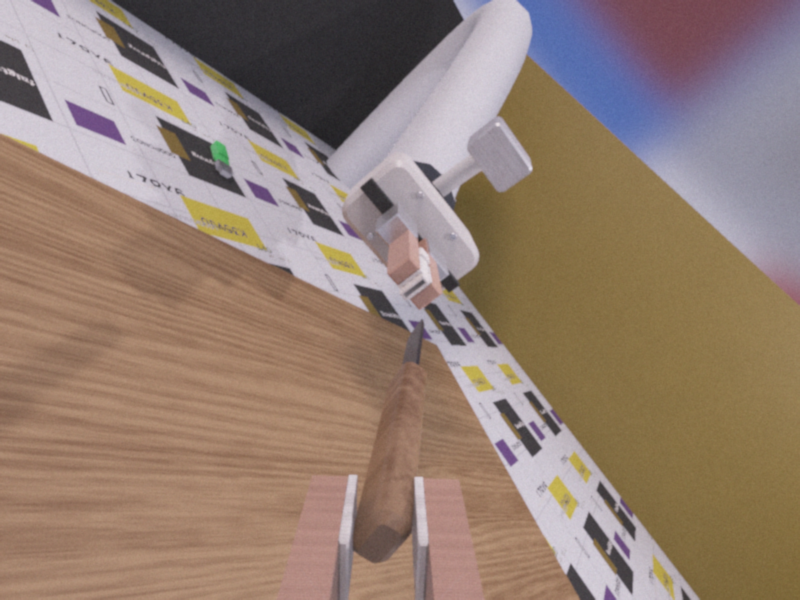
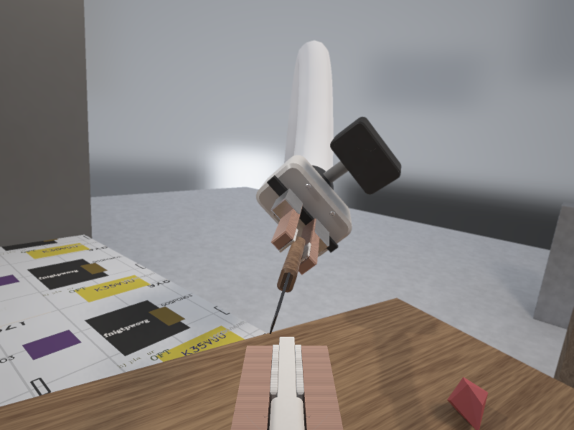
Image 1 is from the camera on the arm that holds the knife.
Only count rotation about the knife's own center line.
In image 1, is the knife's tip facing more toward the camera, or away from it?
Away

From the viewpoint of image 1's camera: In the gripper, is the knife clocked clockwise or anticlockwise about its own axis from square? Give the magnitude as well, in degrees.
31° clockwise

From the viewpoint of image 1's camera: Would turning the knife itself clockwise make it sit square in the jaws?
No

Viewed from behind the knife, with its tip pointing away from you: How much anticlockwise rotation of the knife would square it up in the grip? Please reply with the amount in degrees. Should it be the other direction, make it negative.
+31
